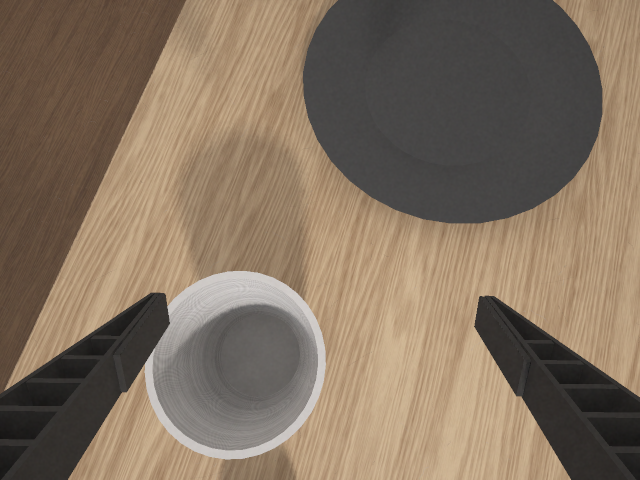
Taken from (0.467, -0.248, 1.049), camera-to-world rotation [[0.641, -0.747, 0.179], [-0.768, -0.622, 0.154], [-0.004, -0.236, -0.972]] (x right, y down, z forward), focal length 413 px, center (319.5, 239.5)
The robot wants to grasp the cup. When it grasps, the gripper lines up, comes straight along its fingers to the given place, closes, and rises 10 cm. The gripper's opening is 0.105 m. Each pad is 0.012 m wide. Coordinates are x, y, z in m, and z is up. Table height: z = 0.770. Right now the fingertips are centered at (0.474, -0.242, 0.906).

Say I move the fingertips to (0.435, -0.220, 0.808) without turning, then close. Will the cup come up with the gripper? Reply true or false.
true

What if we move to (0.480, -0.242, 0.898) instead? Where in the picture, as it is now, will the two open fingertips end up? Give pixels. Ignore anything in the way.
(186, 298) and (476, 301)

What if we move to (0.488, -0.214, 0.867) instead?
(176, 252) and (410, 254)
